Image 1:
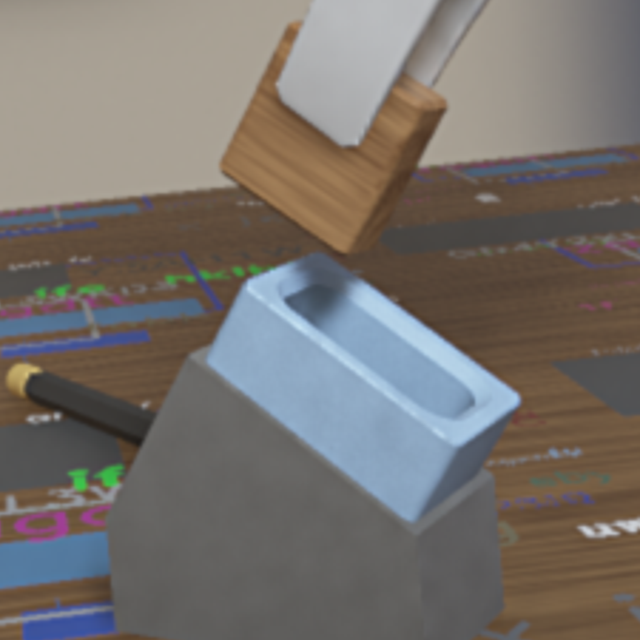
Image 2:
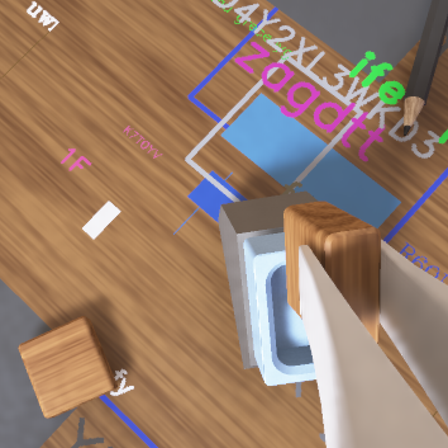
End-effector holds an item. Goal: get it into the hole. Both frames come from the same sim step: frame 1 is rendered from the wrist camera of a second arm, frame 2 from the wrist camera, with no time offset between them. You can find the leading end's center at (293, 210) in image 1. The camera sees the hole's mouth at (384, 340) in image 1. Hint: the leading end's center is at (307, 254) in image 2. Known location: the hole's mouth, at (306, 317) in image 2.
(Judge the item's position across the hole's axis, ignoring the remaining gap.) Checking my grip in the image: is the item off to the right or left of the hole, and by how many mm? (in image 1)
Left, 23 mm
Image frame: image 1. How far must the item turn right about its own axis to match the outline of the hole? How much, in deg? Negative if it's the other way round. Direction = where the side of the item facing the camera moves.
2
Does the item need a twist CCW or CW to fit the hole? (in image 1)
It needs a 2° twist CCW.
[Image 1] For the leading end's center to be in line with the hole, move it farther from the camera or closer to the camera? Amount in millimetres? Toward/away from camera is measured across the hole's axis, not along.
Closer, 6 mm
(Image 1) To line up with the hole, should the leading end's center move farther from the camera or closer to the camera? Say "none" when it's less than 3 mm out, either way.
Closer
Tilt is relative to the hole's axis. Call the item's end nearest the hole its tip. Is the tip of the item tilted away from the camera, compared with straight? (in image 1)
No
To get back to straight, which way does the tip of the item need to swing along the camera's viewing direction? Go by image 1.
Away from the camera
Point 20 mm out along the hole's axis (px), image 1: (438, 242)
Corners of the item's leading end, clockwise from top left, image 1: (218, 171), (248, 167), (368, 249), (341, 256)
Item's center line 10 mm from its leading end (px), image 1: (319, 159)
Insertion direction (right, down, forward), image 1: [-0.40, 0.85, 0.34]
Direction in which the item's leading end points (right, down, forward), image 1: [-0.41, 0.87, 0.26]
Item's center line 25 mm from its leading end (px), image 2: (347, 287)
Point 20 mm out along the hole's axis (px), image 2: (327, 351)
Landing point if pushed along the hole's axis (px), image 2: (297, 242)
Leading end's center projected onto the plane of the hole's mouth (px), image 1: (268, 259)
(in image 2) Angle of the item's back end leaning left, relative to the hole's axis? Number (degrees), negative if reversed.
-4
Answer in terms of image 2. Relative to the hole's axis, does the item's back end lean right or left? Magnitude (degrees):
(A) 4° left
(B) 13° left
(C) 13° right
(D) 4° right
D
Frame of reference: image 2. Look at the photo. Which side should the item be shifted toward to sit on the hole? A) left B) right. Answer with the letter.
B
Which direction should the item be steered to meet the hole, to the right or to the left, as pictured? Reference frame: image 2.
It should be steered to the right.
